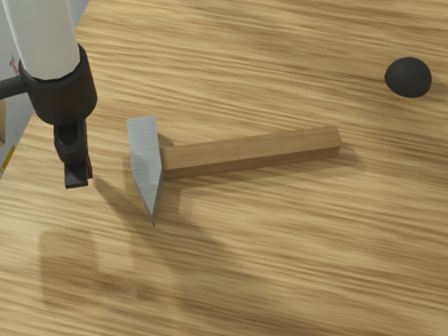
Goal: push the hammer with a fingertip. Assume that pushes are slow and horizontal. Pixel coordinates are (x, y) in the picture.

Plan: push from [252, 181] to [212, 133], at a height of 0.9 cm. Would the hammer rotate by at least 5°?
Yes.
